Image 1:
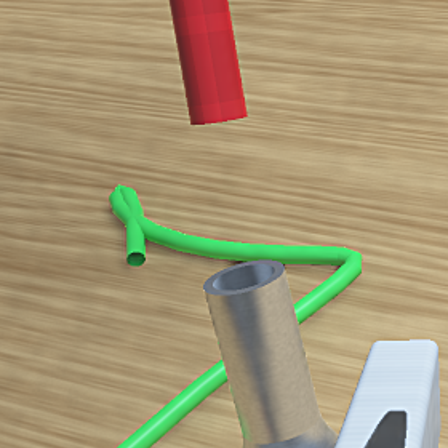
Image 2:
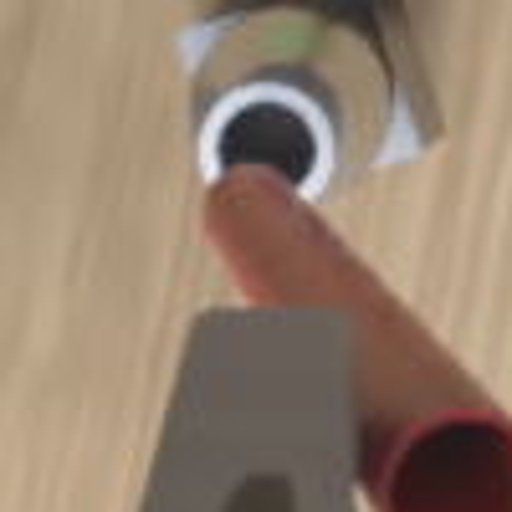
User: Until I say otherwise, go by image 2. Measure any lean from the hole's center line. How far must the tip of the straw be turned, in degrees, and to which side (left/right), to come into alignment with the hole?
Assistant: 10 degrees, right
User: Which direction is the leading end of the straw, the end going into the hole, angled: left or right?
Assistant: left
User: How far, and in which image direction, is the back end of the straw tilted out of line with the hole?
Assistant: 10° to the right
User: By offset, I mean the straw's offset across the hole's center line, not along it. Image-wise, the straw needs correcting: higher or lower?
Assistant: Higher
